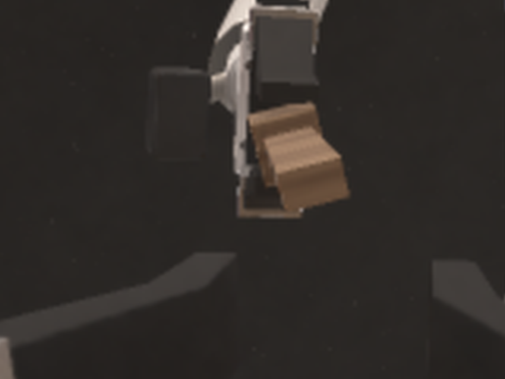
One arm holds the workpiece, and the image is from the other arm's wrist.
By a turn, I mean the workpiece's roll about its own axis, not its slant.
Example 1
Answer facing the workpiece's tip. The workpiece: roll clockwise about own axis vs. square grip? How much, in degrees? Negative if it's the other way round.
-17
